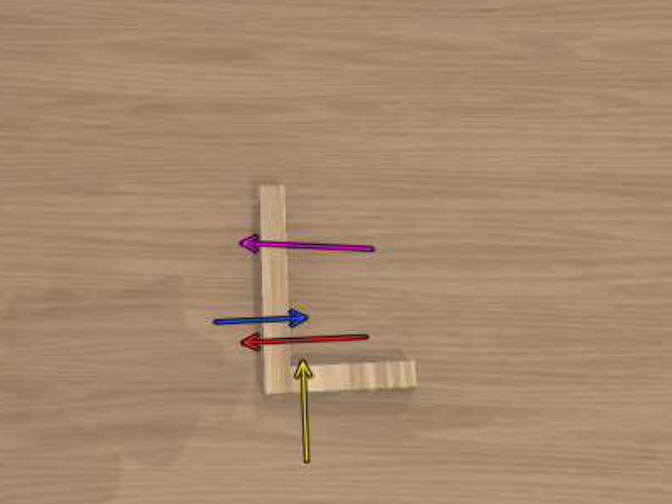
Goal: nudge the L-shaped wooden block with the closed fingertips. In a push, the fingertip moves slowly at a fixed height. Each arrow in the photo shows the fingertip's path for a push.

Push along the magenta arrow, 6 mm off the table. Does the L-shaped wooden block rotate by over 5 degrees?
Yes.

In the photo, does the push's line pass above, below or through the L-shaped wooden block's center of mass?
Above it

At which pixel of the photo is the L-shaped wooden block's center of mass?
(302, 321)
